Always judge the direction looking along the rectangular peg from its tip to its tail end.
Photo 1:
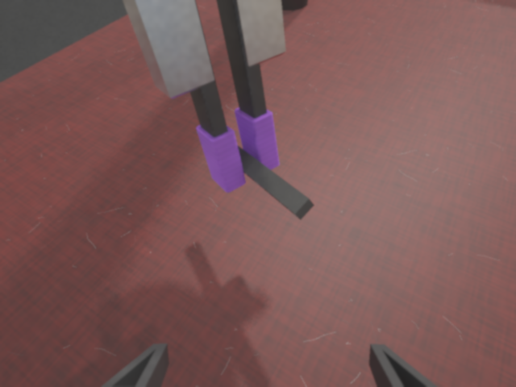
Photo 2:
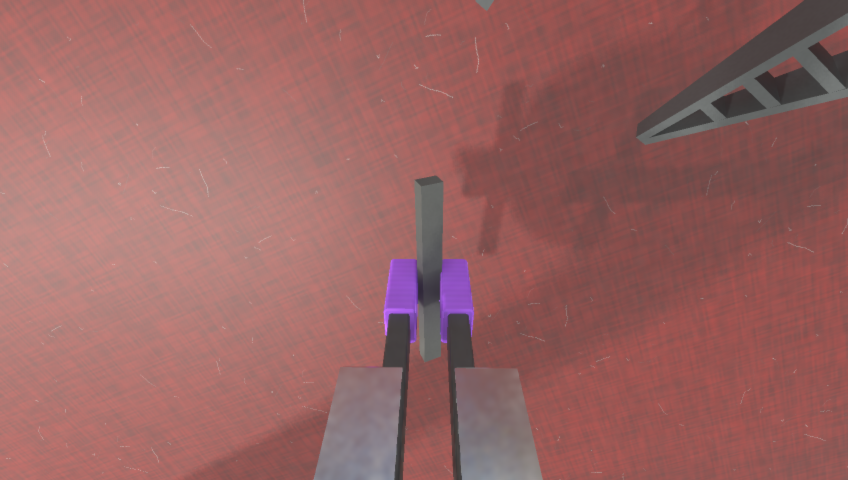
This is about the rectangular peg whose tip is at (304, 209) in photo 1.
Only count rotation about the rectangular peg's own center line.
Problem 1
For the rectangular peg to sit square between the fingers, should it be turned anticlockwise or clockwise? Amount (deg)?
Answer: Clockwise, 24 degrees
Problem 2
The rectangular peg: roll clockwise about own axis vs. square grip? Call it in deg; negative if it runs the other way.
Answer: -24
